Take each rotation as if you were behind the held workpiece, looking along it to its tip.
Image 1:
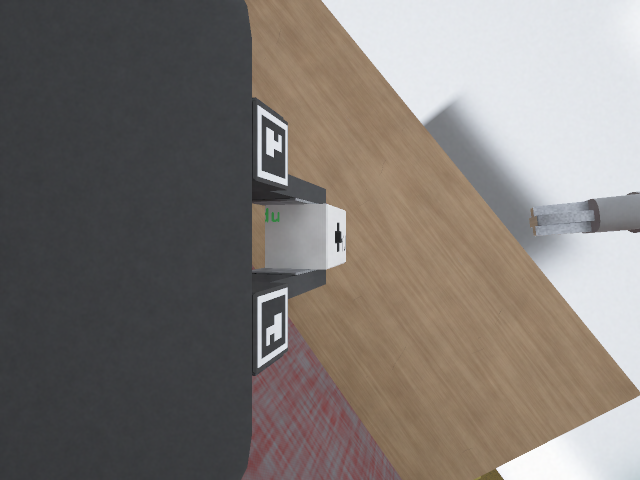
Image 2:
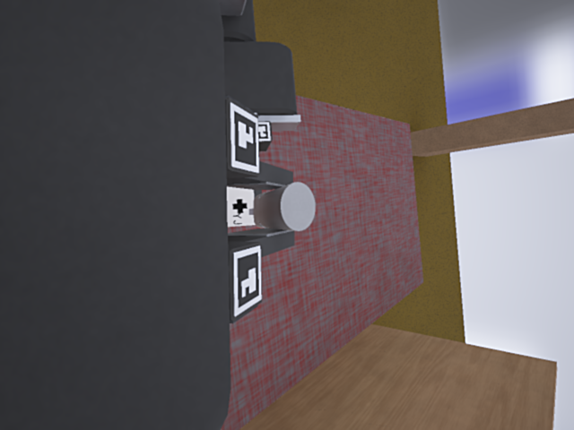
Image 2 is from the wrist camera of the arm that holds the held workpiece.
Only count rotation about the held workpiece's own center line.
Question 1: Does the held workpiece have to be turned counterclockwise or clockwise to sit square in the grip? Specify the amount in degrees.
0.1° counterclockwise
